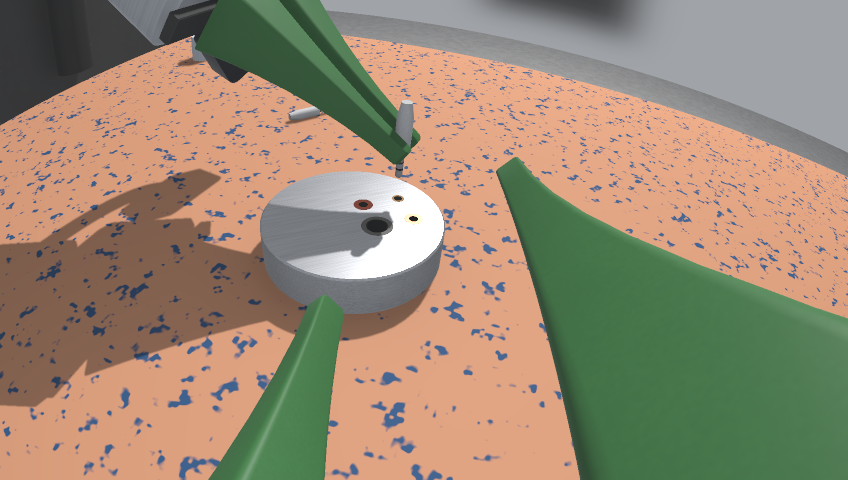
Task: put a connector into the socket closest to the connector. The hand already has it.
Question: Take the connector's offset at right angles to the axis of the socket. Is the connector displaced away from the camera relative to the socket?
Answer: No
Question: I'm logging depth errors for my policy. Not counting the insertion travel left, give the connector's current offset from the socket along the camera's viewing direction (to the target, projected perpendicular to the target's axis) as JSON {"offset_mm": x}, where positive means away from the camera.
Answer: {"offset_mm": -2.2}
